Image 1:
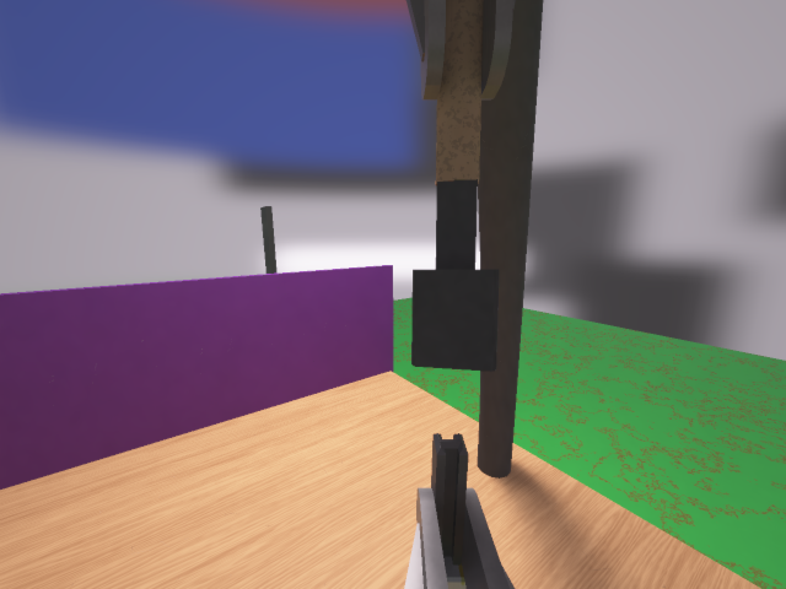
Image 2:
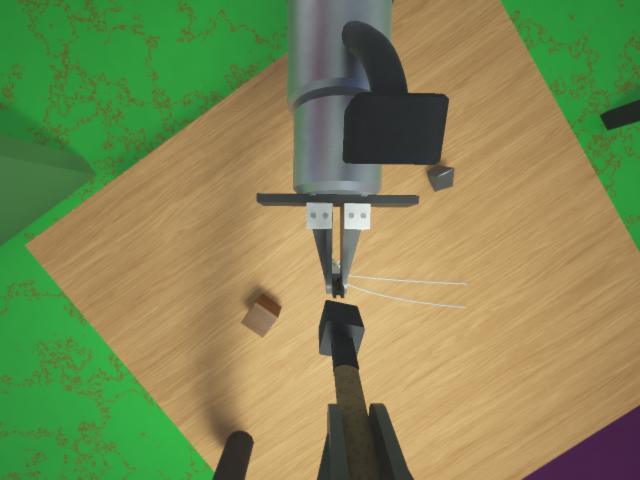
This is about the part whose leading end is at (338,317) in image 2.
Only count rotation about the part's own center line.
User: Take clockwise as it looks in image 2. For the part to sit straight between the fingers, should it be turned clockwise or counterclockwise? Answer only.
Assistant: Counterclockwise
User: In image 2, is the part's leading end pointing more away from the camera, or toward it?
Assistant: Away
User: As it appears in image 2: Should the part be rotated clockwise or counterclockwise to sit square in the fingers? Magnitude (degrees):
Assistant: Counterclockwise, 11.9°
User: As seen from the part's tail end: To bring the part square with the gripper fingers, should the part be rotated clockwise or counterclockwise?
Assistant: Counterclockwise
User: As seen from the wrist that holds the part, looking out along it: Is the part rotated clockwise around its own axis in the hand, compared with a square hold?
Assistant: Yes
